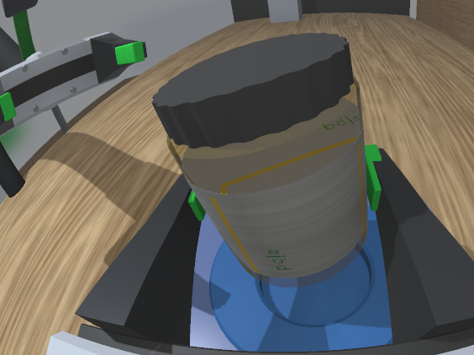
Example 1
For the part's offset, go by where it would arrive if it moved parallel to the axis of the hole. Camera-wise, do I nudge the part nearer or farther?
nearer
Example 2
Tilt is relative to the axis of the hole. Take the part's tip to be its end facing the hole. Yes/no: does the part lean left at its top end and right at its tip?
yes
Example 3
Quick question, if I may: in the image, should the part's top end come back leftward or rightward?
It should come back 6° rightward.
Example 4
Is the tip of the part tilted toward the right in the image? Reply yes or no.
yes
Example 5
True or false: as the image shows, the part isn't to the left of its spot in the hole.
False
